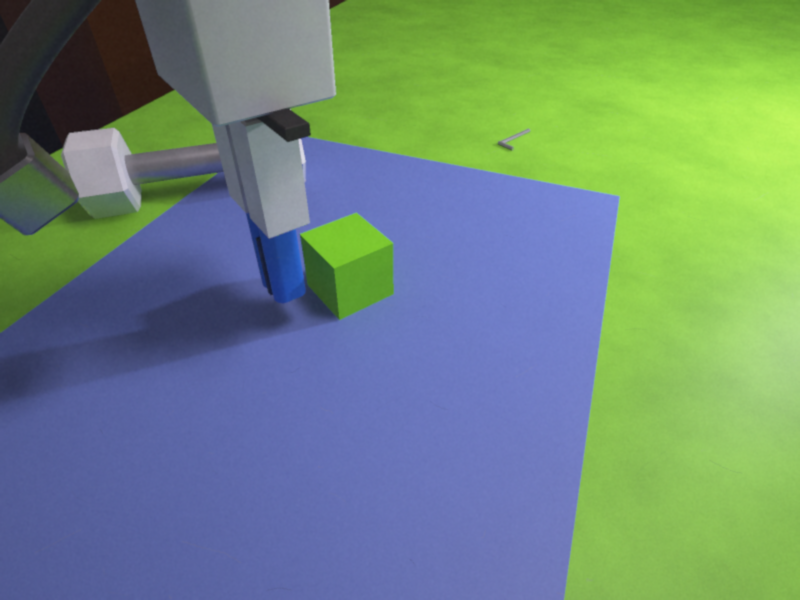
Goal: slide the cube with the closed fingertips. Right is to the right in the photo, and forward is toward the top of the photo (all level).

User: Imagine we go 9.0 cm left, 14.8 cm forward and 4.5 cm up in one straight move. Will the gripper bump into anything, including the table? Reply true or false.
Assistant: false
